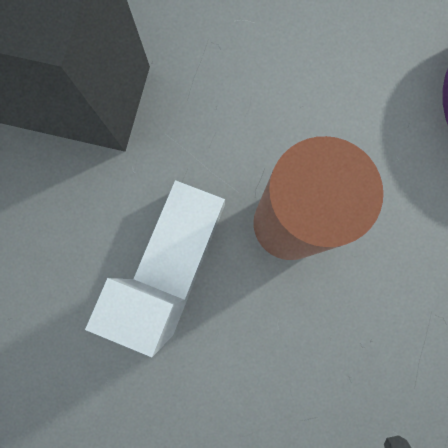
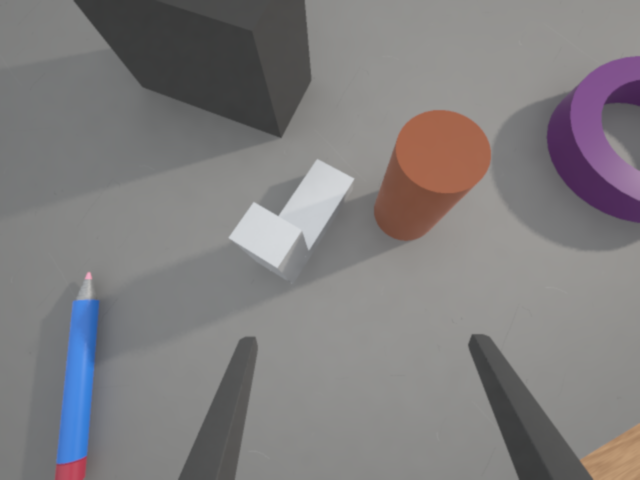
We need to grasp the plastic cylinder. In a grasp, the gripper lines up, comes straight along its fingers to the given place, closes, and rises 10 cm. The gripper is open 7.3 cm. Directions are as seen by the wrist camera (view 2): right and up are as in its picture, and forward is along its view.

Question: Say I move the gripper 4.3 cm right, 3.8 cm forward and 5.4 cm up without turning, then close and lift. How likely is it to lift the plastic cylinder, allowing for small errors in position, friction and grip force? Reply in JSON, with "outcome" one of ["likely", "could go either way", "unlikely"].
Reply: {"outcome": "unlikely"}

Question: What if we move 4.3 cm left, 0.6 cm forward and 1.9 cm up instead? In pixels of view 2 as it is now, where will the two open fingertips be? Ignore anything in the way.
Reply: (142, 285) and (341, 281)

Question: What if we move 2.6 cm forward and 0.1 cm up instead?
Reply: (268, 320) and (440, 318)

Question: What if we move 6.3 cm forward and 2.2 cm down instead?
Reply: (280, 345) and (414, 344)

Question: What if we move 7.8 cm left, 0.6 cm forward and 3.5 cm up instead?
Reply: (47, 241) and (244, 236)

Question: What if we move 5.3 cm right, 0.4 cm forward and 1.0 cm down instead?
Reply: (405, 364) and (612, 362)

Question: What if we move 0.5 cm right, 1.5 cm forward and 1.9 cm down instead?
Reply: (276, 379) and (464, 377)

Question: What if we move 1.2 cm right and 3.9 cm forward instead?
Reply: (298, 315) and (455, 312)

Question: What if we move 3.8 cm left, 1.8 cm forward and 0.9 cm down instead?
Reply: (173, 350) and (353, 348)
